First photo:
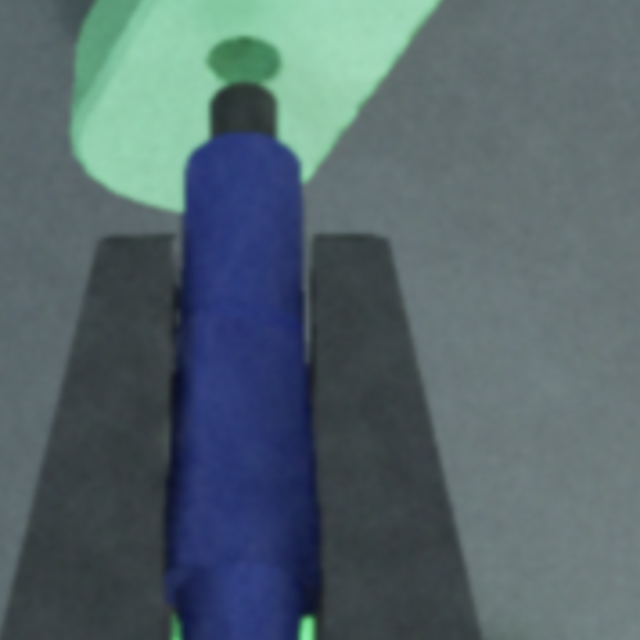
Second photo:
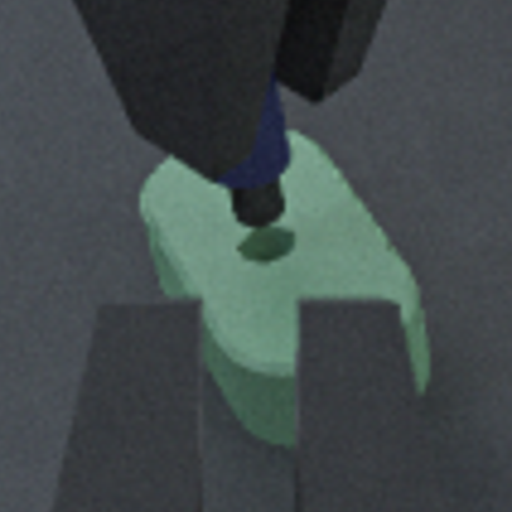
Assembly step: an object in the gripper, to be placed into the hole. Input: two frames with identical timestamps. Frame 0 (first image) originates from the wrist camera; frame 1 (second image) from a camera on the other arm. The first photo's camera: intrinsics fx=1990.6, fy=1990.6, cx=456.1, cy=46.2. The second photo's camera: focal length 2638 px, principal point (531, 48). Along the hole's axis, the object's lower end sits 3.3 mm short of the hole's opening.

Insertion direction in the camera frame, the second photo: [0.11, 0.80, 0.58]
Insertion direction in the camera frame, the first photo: [-0.07, -0.74, 0.67]
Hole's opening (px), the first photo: (243, 63)
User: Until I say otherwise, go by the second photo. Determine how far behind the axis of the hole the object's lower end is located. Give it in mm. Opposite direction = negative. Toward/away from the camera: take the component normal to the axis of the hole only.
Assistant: 0.0
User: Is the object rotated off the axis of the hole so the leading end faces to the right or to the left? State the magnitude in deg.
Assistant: 0°
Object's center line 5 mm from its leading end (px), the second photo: (249, 164)
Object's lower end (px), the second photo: (260, 212)
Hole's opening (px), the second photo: (267, 243)
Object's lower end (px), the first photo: (243, 103)
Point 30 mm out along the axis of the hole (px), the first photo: (241, 488)
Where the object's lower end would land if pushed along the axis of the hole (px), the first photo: (243, 63)
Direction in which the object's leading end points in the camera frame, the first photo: [-0.07, -0.74, 0.67]
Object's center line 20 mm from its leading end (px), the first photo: (242, 380)
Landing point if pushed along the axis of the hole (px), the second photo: (267, 243)
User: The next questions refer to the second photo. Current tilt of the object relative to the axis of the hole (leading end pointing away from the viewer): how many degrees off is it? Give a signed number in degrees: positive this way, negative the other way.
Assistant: 0
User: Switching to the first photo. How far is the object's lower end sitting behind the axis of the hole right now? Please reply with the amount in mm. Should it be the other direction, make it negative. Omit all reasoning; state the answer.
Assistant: 0.0
